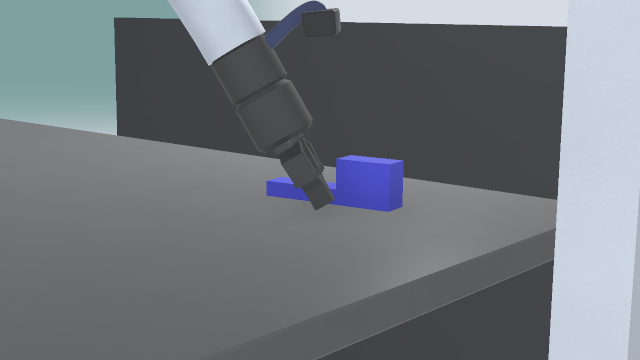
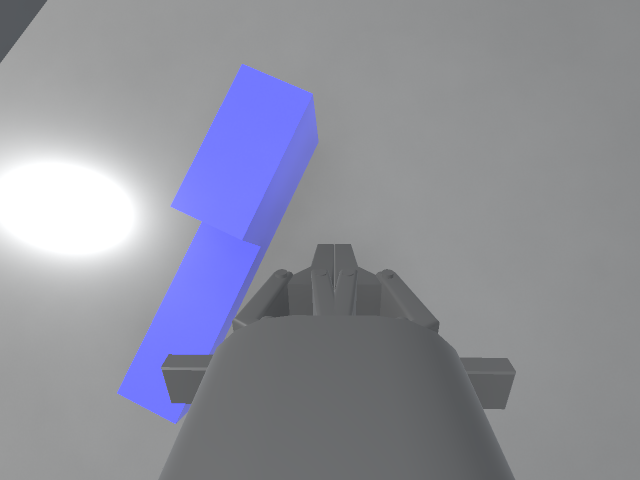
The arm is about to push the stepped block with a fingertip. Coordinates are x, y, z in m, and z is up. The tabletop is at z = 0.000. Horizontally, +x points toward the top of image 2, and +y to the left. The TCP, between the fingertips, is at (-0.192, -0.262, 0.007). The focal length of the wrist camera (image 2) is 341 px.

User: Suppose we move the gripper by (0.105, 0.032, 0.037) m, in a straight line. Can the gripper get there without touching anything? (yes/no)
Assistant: no

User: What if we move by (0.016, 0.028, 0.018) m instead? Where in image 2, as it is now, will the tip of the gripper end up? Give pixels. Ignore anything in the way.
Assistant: (269, 224)
